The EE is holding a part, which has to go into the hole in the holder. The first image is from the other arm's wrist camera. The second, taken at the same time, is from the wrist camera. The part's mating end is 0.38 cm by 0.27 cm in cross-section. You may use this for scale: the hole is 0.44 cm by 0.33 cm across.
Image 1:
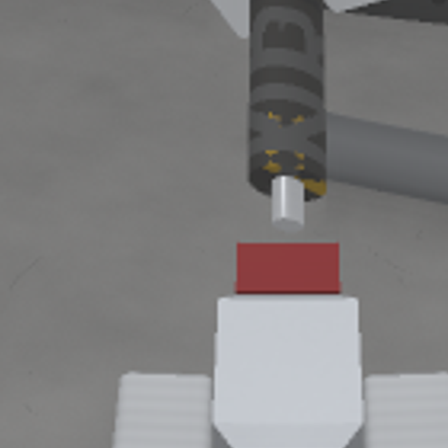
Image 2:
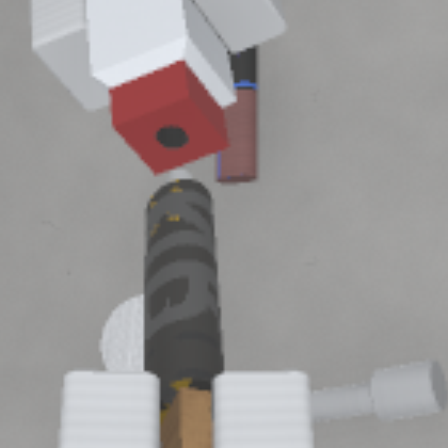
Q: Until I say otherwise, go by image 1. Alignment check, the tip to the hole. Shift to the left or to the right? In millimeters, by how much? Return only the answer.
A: 0.0 mm

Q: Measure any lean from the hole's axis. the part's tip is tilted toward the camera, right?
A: no

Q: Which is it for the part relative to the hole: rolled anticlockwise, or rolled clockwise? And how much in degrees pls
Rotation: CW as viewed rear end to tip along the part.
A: Can't tell exactly from this view: probably between 64 degrees clockwise and 30 degrees clockwise. A closer look or another angle would help.
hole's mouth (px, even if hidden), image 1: (287, 274)
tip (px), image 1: (287, 225)
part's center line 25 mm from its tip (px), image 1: (287, 38)
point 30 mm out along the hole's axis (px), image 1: (287, 73)
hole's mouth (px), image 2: (172, 137)
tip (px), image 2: (178, 180)
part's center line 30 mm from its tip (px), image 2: (183, 377)
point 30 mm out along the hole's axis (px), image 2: (202, 350)
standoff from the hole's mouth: 6.7 mm
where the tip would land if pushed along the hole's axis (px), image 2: (172, 137)
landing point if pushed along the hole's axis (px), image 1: (287, 274)

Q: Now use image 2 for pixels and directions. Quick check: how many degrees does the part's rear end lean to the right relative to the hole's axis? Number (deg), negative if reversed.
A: -4

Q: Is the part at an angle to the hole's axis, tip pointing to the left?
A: no
